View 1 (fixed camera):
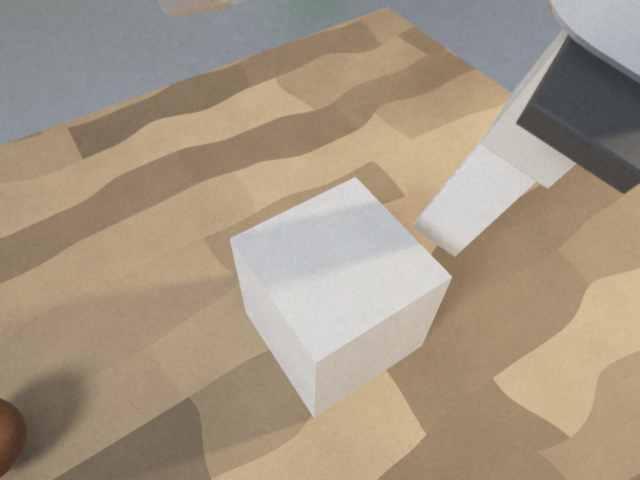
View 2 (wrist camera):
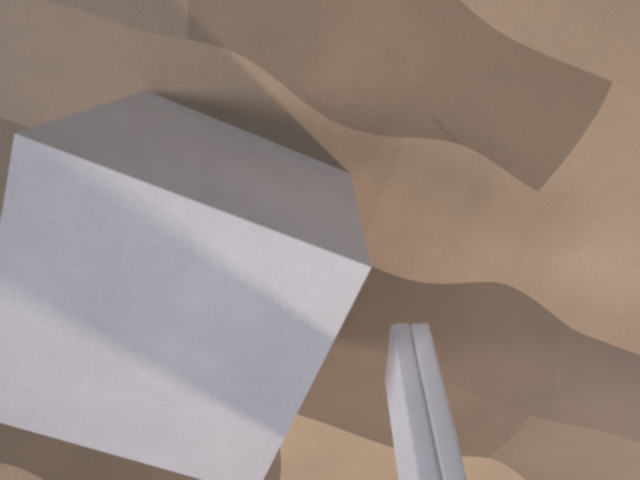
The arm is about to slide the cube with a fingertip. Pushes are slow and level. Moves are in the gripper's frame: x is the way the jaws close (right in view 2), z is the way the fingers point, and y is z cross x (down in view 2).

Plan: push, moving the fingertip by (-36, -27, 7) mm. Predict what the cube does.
It slides, and turns counterclockwise by about 25° (seen from above).

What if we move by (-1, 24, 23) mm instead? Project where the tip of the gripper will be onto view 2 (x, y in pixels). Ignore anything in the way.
(384, 340)

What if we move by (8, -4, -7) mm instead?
(448, 368)

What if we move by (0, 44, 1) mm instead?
(391, 442)
